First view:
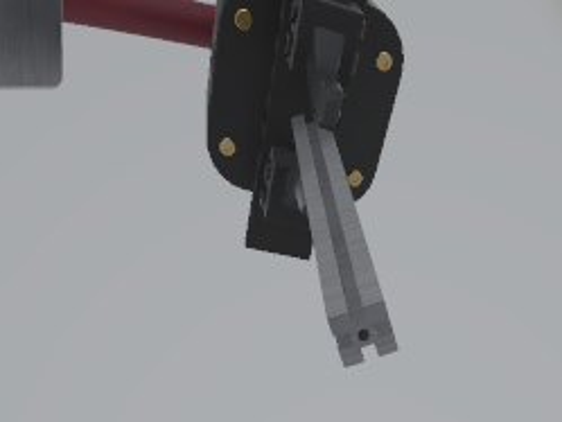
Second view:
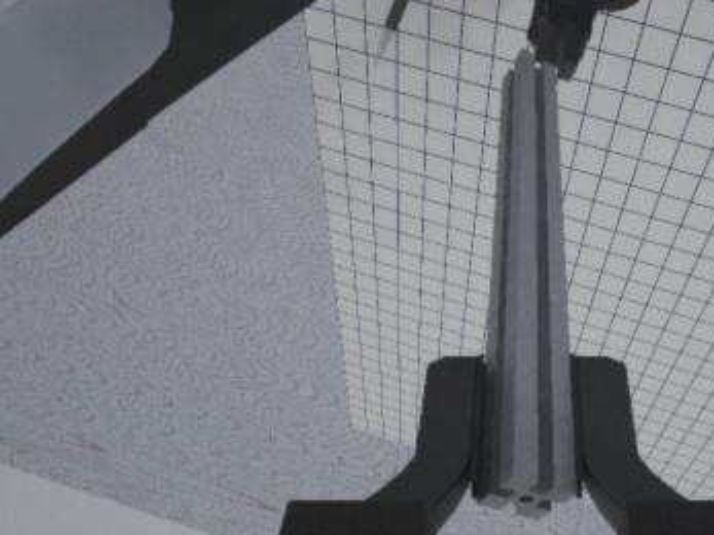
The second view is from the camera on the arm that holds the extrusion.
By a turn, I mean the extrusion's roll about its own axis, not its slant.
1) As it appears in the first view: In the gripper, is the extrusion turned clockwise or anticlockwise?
anticlockwise

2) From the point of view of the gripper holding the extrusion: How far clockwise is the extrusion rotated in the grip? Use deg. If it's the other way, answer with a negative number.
31.9

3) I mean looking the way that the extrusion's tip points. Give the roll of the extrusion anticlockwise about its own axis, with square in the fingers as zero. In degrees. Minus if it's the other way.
-31.9

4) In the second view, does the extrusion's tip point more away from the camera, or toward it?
away

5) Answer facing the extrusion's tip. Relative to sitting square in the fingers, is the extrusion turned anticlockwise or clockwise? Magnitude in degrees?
anticlockwise, 31.9°

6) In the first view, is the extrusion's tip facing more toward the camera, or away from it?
toward
